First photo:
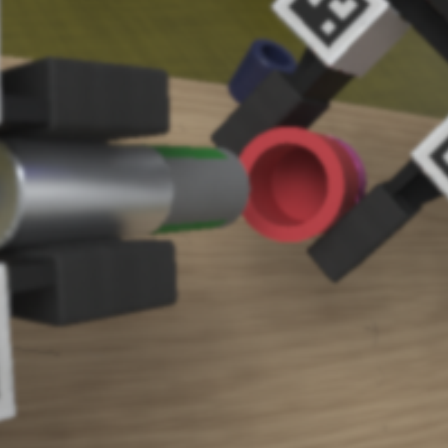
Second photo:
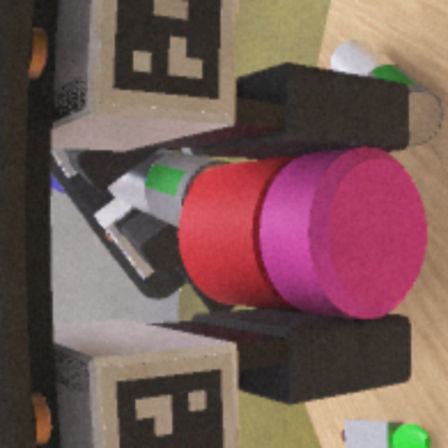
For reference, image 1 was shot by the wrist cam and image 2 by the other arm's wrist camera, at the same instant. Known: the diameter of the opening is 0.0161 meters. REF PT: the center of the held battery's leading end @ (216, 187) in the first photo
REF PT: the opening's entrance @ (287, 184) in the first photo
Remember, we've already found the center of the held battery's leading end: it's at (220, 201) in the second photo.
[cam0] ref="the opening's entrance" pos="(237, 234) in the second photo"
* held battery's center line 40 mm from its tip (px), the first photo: (45, 192)
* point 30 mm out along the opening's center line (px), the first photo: (236, 187)
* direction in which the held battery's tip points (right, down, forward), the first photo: [0.64, 0.00, 0.77]
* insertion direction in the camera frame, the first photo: [0.43, -0.01, 0.90]
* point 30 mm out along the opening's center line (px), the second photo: (143, 234)
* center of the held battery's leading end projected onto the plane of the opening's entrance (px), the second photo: (271, 197)
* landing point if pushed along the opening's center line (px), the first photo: (242, 186)
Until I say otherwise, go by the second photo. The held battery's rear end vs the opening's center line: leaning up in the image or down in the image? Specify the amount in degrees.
up, 9.4 degrees
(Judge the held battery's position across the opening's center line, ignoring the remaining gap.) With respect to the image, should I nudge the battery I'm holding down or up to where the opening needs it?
down
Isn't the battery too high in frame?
Yes
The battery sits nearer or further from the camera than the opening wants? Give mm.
Further, 7.2 mm.
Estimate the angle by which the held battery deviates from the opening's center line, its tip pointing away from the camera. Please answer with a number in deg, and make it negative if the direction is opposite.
-11.3
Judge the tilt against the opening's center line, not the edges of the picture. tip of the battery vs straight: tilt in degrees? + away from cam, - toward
-11.3°
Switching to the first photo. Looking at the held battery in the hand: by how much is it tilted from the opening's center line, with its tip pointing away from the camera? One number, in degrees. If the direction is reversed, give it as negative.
-14.6
